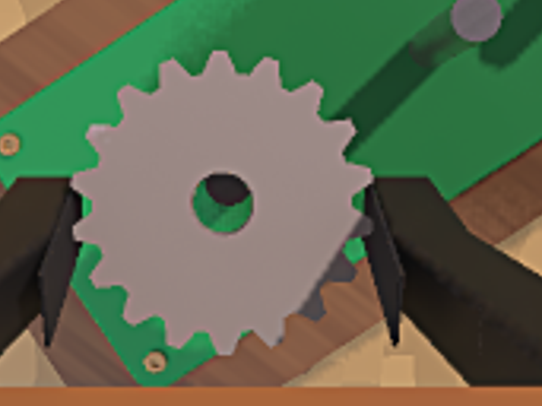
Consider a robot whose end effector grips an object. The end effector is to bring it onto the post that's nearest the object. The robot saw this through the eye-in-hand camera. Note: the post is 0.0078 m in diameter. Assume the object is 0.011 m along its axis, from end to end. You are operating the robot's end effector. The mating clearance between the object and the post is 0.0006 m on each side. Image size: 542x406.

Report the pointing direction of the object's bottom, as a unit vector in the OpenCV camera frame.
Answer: [0.00, -0.05, 1.00]
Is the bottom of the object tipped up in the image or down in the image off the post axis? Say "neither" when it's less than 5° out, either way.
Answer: neither
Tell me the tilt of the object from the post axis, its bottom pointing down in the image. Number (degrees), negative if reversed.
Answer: 0
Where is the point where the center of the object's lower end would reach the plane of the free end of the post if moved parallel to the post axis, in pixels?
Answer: (222, 202)
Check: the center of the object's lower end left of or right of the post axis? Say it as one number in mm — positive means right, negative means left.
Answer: -1
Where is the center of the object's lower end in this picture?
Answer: (222, 202)
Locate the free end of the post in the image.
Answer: (229, 181)
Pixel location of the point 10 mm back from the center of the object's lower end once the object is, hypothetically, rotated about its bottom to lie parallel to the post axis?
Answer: (222, 203)
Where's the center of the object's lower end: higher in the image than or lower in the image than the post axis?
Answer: lower
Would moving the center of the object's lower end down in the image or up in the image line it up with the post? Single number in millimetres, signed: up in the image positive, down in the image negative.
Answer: +3
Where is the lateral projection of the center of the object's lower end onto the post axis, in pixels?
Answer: (229, 181)
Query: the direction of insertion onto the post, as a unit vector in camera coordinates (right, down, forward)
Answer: [0.00, -0.05, 1.00]
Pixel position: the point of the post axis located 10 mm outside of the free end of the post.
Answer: (229, 180)
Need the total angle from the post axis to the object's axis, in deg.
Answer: 0°
